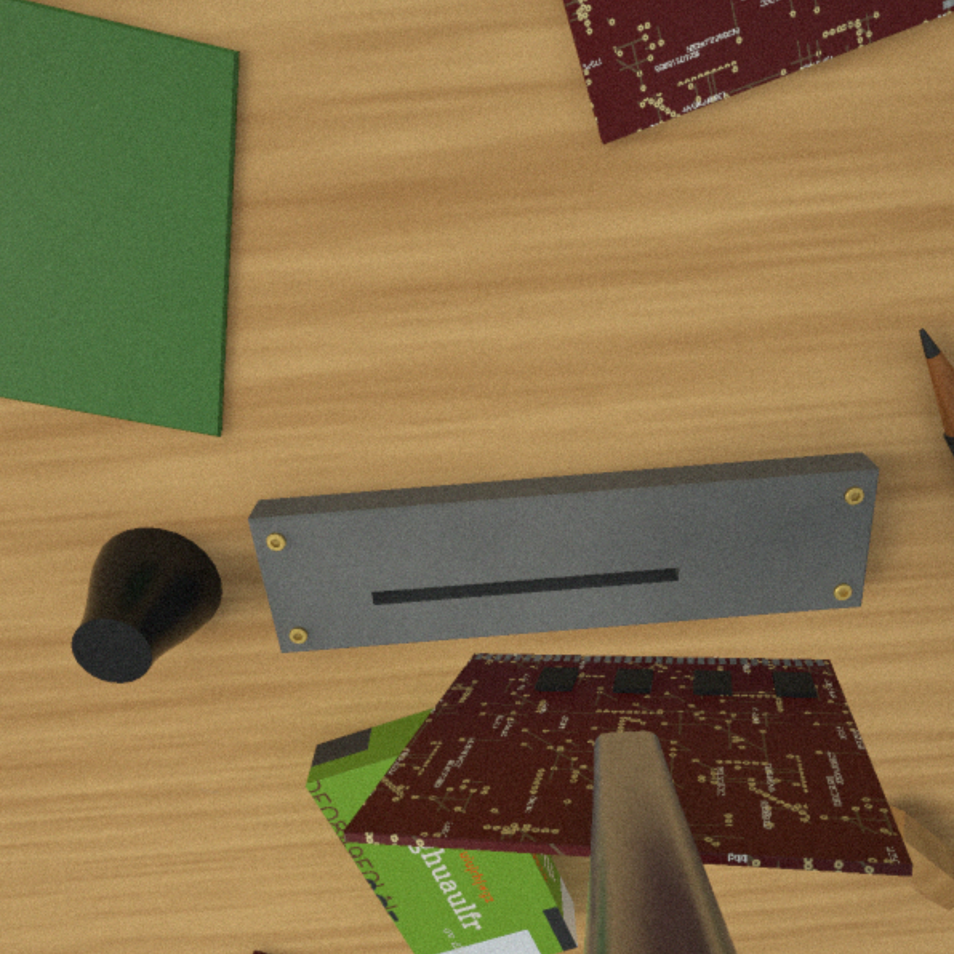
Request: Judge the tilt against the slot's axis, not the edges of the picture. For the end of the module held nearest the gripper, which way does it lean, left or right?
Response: left
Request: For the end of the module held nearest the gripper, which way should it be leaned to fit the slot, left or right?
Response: right
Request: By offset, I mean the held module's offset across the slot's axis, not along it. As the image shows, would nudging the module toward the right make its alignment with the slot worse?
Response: Yes
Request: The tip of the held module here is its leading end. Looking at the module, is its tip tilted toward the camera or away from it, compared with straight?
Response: away
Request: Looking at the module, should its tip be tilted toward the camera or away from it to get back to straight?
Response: toward
